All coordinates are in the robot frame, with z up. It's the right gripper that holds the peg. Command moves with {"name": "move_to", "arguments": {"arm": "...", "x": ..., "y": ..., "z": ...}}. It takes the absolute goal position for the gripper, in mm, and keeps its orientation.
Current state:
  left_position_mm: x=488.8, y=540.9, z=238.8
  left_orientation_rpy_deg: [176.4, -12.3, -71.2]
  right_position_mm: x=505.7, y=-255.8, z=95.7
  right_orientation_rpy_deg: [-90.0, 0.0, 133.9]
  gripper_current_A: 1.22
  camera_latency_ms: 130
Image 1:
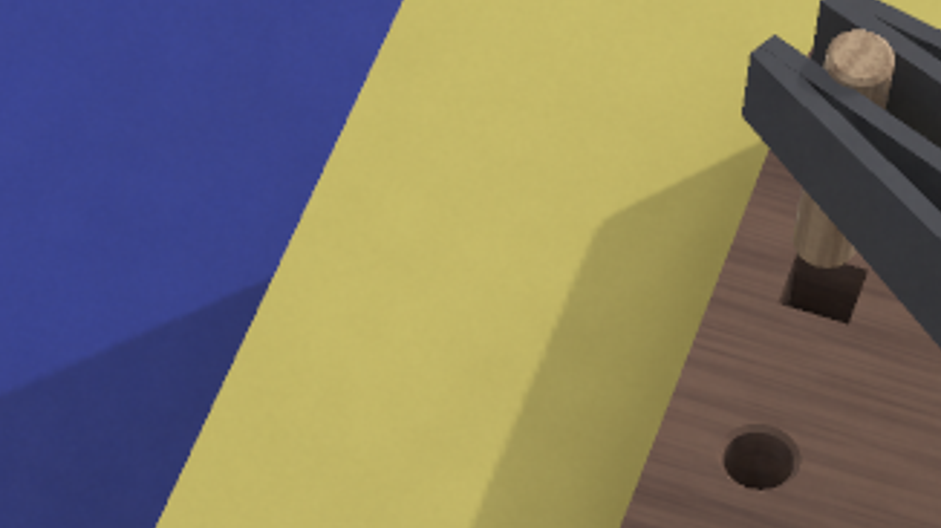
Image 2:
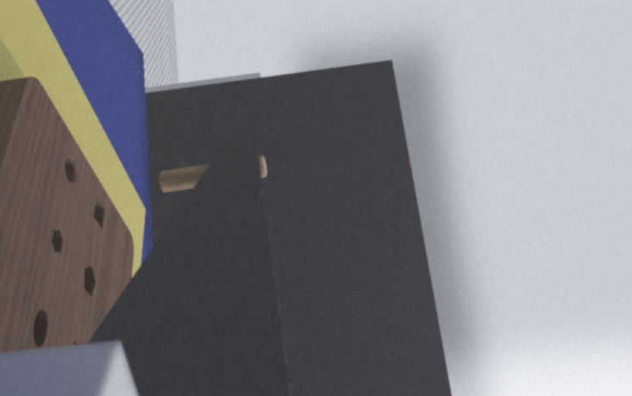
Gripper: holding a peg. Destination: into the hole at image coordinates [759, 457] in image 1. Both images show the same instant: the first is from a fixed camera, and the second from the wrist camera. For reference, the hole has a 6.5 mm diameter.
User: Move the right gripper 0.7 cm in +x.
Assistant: {"name": "move_to", "arguments": {"arm": "right", "x": 512.7, "y": -255.8, "z": 95.7}}
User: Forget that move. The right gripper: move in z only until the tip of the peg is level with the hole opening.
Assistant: {"name": "move_to", "arguments": {"arm": "right", "x": 505.7, "y": -255.8, "z": 73.6}}
